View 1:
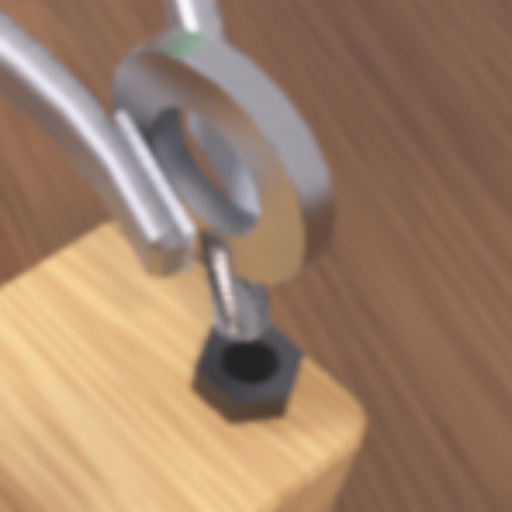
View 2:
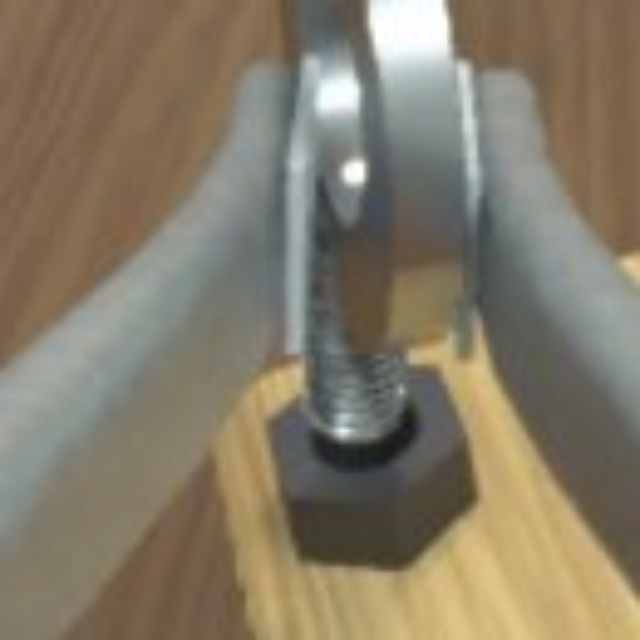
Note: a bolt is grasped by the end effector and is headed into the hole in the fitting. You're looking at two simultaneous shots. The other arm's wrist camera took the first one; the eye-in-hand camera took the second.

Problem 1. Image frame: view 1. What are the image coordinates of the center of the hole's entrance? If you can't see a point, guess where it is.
(250, 359)
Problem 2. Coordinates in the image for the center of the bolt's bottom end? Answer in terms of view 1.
(243, 321)
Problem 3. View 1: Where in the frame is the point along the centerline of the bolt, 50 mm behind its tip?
(208, 100)
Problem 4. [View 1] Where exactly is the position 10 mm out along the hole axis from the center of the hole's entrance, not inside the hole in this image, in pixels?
(258, 326)
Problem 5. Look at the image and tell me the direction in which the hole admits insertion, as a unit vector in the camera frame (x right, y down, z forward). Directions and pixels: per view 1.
[0.01, 0.55, 0.83]
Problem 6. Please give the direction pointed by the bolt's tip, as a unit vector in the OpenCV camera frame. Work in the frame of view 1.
[0.24, 0.60, 0.76]
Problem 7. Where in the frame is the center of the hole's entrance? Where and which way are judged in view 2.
(364, 428)
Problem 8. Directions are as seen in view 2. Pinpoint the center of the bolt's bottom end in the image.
(354, 398)
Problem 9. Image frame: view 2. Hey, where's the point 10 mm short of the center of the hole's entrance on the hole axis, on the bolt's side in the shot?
(347, 336)
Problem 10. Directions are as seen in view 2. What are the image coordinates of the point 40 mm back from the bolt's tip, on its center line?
(361, 50)
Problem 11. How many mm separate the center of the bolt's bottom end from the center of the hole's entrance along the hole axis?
7 mm
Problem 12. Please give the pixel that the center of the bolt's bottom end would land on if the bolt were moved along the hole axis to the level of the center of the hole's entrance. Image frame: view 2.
(366, 460)
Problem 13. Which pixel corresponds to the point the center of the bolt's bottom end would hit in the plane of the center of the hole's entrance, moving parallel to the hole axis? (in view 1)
(237, 343)
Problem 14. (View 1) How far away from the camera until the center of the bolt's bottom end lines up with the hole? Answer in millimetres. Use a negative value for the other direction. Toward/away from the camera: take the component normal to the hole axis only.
-3
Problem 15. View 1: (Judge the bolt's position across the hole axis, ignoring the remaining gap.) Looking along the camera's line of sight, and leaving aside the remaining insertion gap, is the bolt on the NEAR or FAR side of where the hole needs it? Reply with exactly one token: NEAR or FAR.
FAR
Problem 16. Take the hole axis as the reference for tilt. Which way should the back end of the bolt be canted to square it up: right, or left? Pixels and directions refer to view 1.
It should be canted right.
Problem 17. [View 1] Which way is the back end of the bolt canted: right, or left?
It's canted left.
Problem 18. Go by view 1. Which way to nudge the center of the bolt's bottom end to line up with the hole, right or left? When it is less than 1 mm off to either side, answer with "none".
Right
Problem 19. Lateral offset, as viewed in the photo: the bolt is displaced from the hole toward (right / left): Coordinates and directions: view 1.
Left
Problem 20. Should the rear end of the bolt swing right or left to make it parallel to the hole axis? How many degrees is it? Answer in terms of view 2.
Left, 9 deg
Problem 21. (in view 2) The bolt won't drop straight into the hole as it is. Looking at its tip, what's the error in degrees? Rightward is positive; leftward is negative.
-9°
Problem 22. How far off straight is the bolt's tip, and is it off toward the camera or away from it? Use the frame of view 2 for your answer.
12°, away from the camera
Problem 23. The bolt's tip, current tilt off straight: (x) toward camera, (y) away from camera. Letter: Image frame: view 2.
y
